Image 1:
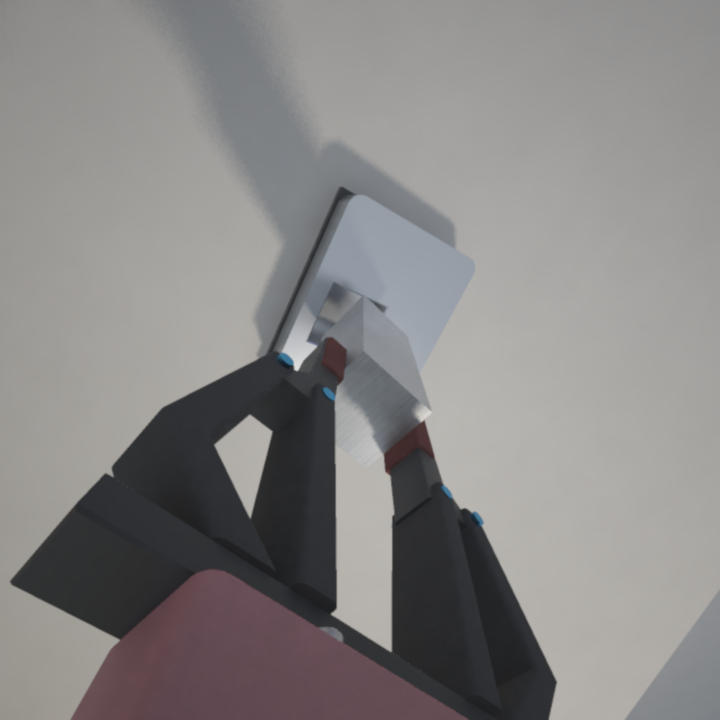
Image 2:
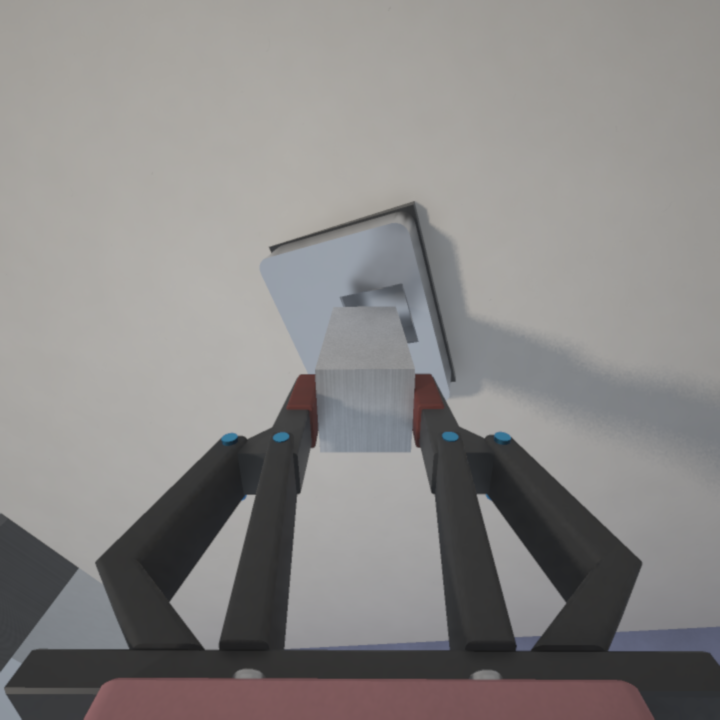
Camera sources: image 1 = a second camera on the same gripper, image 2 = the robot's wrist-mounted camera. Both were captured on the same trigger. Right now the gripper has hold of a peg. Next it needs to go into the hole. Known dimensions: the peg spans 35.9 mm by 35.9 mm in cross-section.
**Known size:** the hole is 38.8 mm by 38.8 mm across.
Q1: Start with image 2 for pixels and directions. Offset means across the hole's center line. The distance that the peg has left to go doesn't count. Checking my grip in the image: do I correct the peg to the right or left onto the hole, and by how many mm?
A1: Right, 4 mm

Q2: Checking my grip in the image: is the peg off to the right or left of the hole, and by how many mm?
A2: Left, 4 mm

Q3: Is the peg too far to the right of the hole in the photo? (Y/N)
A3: N

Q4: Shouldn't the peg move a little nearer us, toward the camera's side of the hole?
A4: Yes

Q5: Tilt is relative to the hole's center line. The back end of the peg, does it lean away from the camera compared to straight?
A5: No

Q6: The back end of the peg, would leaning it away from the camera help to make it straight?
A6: Yes

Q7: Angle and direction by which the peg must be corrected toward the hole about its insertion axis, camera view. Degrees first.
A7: 16° counterclockwise

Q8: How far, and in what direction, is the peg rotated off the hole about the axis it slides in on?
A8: 16 degrees clockwise

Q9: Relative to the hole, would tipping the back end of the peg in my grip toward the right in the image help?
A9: No

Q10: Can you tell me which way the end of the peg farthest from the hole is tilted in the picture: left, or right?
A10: Right

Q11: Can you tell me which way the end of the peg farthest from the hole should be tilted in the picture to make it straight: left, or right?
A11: Left
